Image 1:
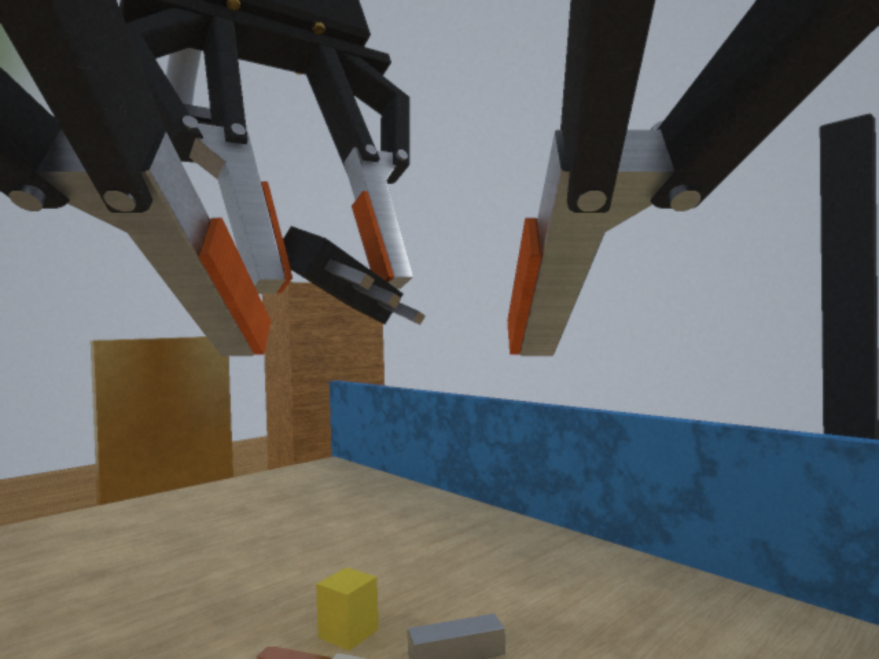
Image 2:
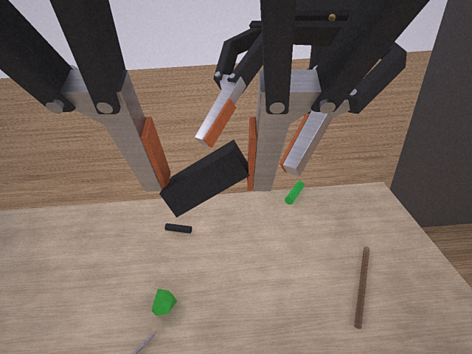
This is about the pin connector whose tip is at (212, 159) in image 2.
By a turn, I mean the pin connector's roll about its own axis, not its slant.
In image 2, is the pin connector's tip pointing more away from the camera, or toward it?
away

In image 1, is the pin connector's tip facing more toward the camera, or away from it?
toward

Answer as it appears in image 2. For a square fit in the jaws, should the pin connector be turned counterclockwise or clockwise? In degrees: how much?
31 degrees clockwise

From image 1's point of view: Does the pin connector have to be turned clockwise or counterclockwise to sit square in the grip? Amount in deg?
31 degrees counterclockwise

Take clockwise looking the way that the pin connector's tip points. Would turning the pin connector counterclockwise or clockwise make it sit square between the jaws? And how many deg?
31 degrees clockwise
